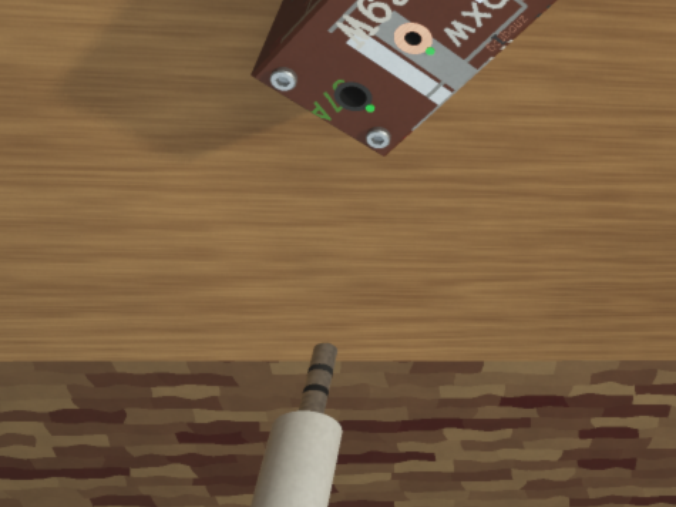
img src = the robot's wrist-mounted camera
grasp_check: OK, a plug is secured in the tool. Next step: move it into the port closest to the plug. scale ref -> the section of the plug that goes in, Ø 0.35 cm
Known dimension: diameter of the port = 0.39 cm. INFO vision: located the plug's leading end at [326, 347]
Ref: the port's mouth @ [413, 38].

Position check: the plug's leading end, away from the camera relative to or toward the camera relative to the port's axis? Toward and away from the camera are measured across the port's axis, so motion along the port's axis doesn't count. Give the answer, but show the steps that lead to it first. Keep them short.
Tip at [326, 347], port at [413, 38]
Gap along the axis ≈ 85.1 mm
Pushed straight in, it lands at [399, 32]
Its miss has a component of 2.2 px toward the camera
Scale that way ≈ 3.67 px/mm
Offset = 2.2 / 3.67 = 0.6 mm
So: Toward
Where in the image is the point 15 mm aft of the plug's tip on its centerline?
[305, 436]
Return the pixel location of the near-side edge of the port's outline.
[414, 31]
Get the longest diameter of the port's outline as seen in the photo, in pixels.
18
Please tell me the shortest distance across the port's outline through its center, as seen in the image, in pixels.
14
